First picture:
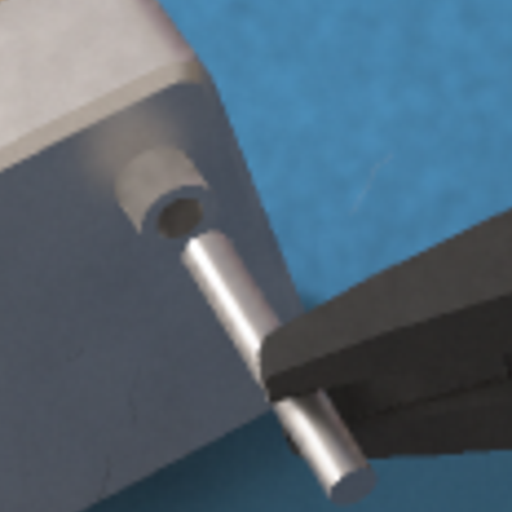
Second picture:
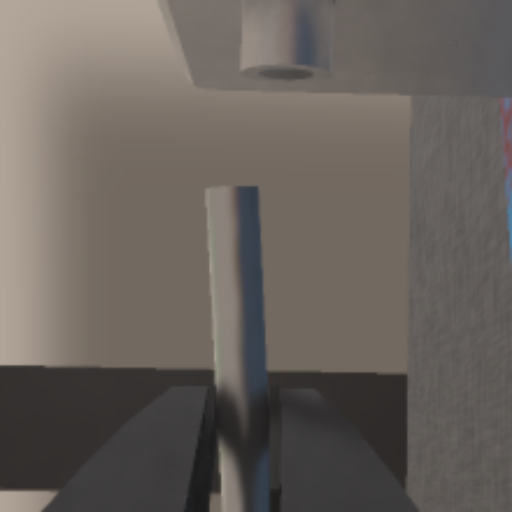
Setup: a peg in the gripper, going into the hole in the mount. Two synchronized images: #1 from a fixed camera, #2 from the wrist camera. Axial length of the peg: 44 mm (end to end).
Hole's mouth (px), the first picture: [179, 218]
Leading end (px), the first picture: [206, 250]
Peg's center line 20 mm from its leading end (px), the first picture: [271, 355]
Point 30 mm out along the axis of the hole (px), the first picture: [278, 360]
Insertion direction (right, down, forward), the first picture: [-0.55, -0.62, 0.56]
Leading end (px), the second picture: [232, 188]
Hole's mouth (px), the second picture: [286, 74]
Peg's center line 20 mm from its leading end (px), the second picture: [240, 356]
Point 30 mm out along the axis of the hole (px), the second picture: [281, 331]
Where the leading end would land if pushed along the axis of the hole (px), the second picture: [234, 73]
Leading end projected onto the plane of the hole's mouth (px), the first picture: [164, 188]

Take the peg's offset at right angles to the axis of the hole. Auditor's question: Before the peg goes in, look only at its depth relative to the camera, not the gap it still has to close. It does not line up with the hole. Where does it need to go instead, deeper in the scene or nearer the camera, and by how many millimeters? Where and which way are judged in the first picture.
Deeper in the scene, 6.2 mm

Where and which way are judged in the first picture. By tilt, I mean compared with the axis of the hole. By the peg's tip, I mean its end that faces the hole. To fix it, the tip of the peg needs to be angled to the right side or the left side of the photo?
It needs to be angled to the left side.

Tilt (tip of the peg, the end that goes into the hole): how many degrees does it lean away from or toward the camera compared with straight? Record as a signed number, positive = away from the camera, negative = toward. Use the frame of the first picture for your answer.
-4°

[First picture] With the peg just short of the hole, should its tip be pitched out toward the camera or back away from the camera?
Back away from the camera

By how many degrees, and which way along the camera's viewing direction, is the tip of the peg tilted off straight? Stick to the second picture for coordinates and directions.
2° toward the camera

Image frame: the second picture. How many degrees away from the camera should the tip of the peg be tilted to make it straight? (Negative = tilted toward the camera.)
2°
